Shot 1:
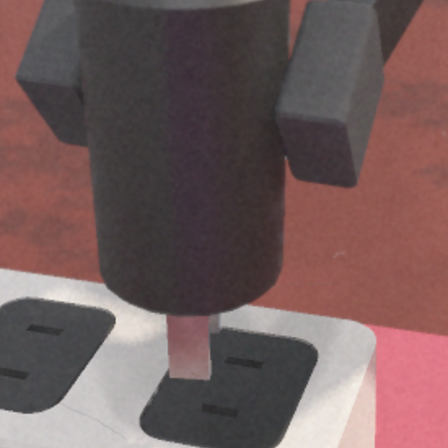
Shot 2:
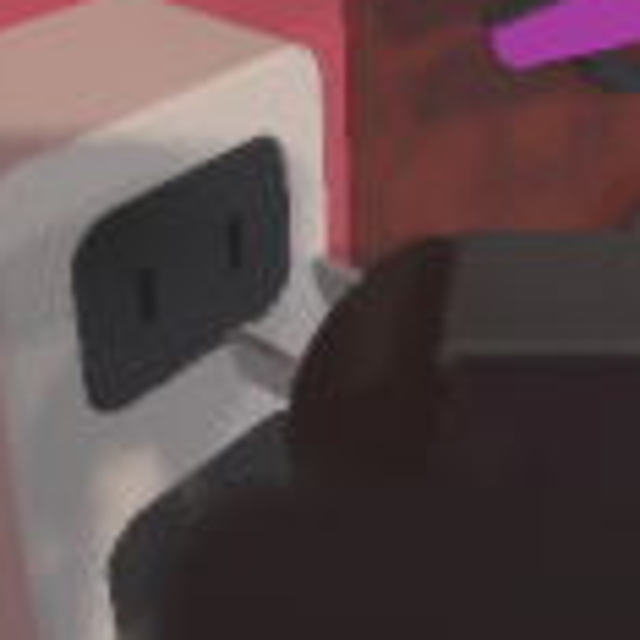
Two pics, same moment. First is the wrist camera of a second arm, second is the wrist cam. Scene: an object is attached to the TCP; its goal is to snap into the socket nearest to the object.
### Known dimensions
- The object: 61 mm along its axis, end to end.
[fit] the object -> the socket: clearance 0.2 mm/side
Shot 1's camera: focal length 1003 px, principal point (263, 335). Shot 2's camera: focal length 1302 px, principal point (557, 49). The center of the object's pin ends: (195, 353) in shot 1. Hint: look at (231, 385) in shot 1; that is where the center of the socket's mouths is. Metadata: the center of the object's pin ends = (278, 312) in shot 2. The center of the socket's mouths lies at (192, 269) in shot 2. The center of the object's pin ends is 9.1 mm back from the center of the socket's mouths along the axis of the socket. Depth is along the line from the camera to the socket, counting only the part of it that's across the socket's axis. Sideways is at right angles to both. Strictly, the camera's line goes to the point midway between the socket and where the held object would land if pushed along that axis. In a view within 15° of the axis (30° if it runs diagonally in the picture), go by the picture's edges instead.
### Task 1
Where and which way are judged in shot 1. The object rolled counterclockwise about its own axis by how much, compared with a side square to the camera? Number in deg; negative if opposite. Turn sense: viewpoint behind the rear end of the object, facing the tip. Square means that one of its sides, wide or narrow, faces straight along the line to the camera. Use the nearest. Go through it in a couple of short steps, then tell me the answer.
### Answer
Across its tip, its midline runs from (176, 352) to (215, 354)
Square to the camera, that would run from (176, 354) to (215, 353)
So it's rolled about 9° clockwise
So: -9
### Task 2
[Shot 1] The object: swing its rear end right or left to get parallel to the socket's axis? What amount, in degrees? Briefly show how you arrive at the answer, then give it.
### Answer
Tip at (195, 353)
50 mm back along its center line: (186, 48)
If it were straight, that would be at (157, 56)
The difference has a component of 29.0 px right
At about 7.62 px/mm, that's 29.0 / 7.62 = 3.8 mm
Its rear end leans asin(3.8 / 50) = 4° that way, so its tip points left
So: Left, 4°
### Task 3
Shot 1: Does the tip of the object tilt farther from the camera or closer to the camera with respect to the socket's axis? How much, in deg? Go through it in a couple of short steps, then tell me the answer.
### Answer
Tip at (195, 353)
50 mm back along its center line: (186, 48)
If it were straight, that would be at (157, 56)
The difference has a component of 6.2 px farther from the camera
At about 2.93 px/mm, that's 6.2 / 2.93 = 2.1 mm
Its rear end leans asin(2.1 / 50) = 2° that way, so its tip points closer to the camera
So: Closer, 2°
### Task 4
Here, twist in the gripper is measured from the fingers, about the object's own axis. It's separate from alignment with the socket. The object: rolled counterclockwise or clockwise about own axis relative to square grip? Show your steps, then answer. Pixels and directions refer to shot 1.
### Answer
Across its tip, its midline runs from (176, 352) to (215, 354)
Square in the fingers, that would run from (177, 350) to (214, 357)
So it's rolled about 13° counterclockwise
So: Counterclockwise
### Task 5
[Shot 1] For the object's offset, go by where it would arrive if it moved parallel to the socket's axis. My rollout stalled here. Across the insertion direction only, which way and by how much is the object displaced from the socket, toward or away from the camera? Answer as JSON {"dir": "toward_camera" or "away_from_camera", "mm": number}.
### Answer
{"dir": "toward_camera", "mm": 1.7}
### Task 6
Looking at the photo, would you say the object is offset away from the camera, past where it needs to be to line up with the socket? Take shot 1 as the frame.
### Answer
No
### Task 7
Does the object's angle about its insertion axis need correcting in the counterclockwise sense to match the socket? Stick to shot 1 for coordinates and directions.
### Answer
No.
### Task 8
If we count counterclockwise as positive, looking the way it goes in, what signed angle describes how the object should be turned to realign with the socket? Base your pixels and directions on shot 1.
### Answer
-13°
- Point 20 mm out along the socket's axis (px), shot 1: (221, 288)
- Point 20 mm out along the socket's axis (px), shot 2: (329, 333)
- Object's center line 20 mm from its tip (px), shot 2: (412, 378)
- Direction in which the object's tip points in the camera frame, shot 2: [-0.80, -0.22, 0.56]
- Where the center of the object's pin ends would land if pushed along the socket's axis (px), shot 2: (219, 285)
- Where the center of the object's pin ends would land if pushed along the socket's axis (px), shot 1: (201, 396)
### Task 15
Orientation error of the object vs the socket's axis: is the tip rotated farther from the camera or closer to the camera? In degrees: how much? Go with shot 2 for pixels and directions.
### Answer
Farther, 5°
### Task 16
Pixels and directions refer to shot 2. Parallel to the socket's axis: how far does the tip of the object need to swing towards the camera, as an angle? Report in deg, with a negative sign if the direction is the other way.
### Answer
5
